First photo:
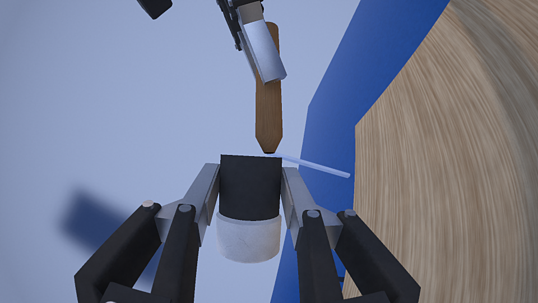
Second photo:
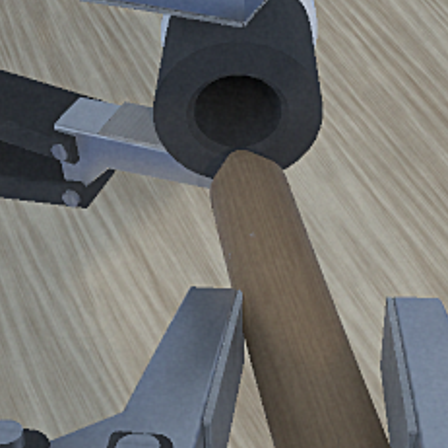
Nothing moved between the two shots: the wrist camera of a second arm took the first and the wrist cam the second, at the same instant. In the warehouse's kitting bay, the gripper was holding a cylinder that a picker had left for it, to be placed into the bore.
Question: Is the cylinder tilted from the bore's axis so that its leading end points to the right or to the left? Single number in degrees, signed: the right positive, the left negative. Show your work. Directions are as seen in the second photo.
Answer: Leading end at (240, 161)
50 mm back along its center line: (300, 356)
If it were straight, that would be at (245, 371)
The difference has a component of 55.9 px to the right
At about 6.57 px/mm, that's 55.9 / 6.57 = 8.5 mm
Its back end leans asin(8.5 / 50) = 10° that way, so its leading end points to the left
=> -10
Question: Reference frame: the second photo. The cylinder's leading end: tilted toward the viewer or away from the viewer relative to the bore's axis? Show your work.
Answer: If it were straight, the cylinder would be seen about 39° from end-on
It's seen about 37° from end-on
Its back end leans 39 - 37 = 2° toward the viewer, so its leading end points away from the viewer
=> away
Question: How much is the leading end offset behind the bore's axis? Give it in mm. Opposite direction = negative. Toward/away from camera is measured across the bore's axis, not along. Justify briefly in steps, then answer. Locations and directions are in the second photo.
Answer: The second photo: leading end at (240, 161), bore at (237, 116)
The first photo: leading end at (269, 153), bore at (251, 156)
Let g be the gap along the axis, d the offset away from the second photo's camera, and s the offset to the right in the second photo
s ≈ 0.5 mm
In the second photo it looks 9.0 mm out along the axis: 0.58 g + 0.81 d = 9.0
In the first photo it looks 2.1 mm out along the axis: 1.0 g = 2.1
Solving: g = 2.1 mm, d = 9.6 mm
=> 9.6
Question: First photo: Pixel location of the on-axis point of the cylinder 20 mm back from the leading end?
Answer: (268, 118)
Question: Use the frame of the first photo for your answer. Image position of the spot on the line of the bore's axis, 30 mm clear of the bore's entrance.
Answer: (254, 101)
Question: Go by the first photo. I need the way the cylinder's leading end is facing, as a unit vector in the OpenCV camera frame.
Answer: [0.01, 0.98, -0.19]
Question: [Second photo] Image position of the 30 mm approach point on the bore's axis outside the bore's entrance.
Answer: (238, 224)
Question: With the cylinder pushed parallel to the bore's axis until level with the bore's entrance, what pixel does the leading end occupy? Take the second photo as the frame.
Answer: (240, 155)
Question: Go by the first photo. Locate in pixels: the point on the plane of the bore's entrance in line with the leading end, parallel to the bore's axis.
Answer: (269, 156)
